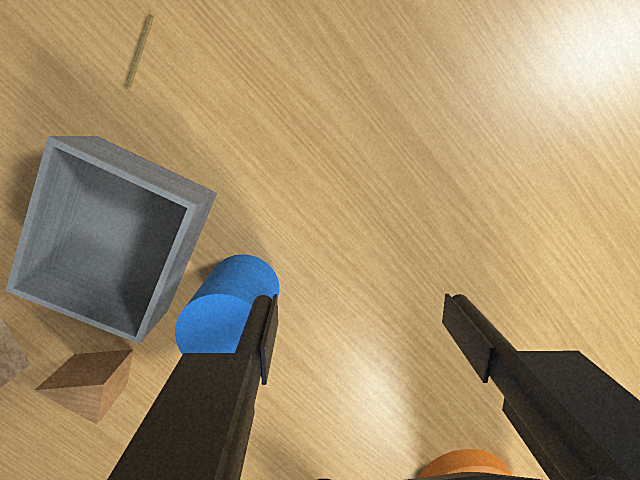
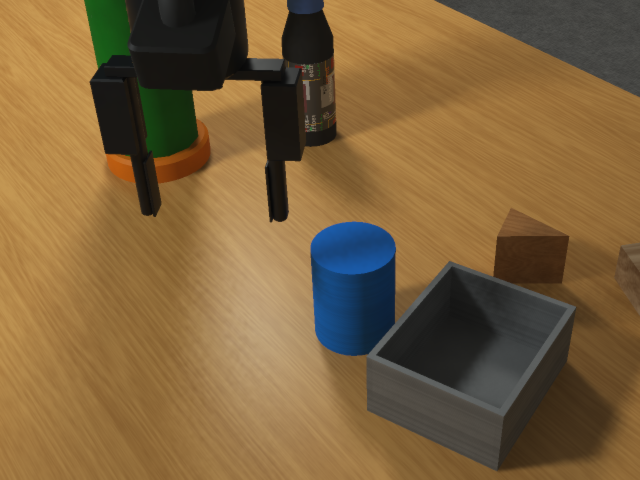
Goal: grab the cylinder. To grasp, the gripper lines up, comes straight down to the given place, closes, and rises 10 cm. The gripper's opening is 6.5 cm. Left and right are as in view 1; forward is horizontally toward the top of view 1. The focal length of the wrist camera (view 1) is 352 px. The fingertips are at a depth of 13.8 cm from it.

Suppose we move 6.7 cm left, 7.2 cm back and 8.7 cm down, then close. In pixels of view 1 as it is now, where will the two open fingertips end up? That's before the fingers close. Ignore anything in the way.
(196, 344) and (291, 343)

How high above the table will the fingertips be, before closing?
3.8 cm

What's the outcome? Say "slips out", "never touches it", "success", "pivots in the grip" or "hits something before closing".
slips out
